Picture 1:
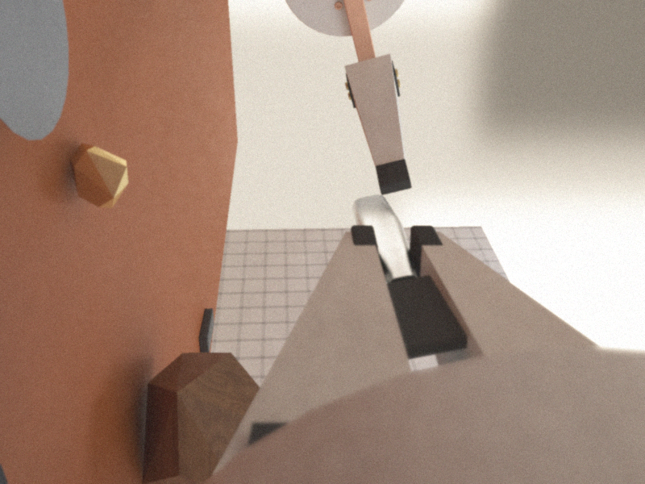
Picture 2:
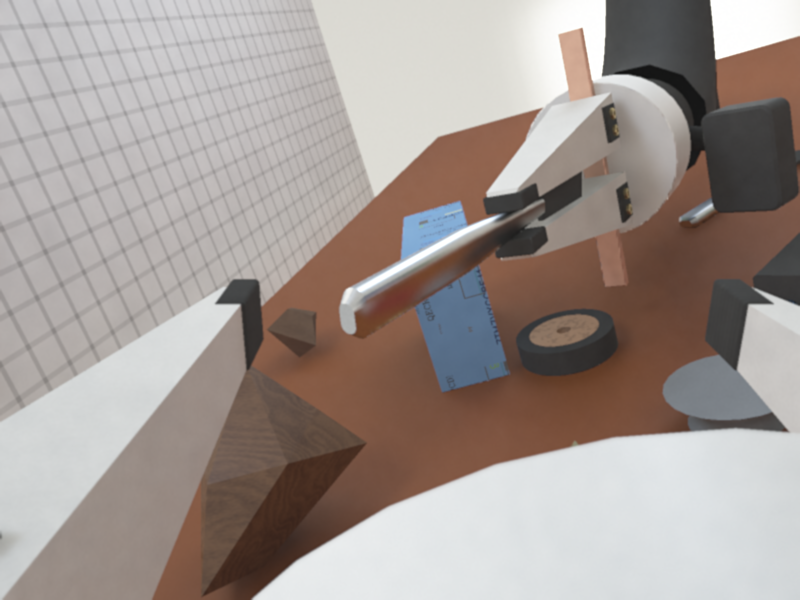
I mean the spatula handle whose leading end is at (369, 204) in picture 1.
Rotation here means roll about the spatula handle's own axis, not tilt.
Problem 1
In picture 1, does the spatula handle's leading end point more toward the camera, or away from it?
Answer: away

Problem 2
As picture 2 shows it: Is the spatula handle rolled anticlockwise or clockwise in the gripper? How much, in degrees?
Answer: clockwise, 12°

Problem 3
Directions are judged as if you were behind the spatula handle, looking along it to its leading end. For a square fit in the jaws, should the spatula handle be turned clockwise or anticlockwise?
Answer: clockwise

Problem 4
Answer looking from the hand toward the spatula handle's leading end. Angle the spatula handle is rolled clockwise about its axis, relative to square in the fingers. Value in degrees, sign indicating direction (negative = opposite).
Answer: -12

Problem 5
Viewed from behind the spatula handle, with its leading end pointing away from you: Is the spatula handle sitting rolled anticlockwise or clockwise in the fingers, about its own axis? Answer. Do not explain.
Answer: anticlockwise
